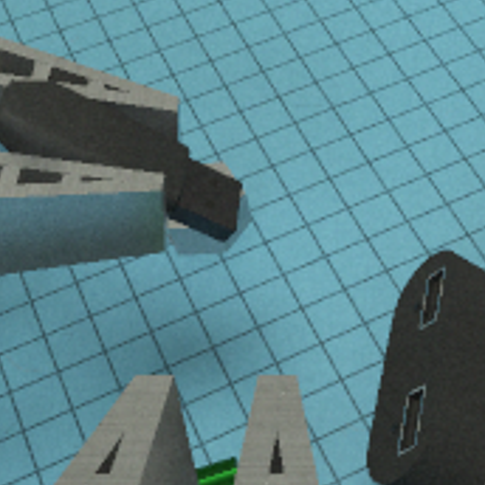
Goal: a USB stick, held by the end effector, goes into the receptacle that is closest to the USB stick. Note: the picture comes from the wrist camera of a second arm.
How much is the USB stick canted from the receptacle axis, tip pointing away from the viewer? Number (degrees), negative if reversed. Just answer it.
3.1
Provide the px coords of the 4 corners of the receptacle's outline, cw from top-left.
[429, 278], [443, 269], [435, 319], [420, 327]
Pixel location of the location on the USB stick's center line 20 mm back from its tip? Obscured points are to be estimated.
[133, 166]
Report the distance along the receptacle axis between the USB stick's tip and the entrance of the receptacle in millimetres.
44 mm
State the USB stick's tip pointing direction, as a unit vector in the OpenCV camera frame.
[0.78, 0.37, 0.51]
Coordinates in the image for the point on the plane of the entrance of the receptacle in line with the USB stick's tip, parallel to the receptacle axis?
[420, 314]
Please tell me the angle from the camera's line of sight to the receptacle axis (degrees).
63.6 degrees
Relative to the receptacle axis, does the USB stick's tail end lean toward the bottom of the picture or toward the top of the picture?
Down
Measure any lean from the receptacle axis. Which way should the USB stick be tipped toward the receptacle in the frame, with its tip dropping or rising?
dropping
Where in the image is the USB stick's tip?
[233, 212]
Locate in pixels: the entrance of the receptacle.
[432, 298]
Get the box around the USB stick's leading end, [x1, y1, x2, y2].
[224, 182, 243, 244]
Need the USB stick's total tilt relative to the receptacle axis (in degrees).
4.8 degrees
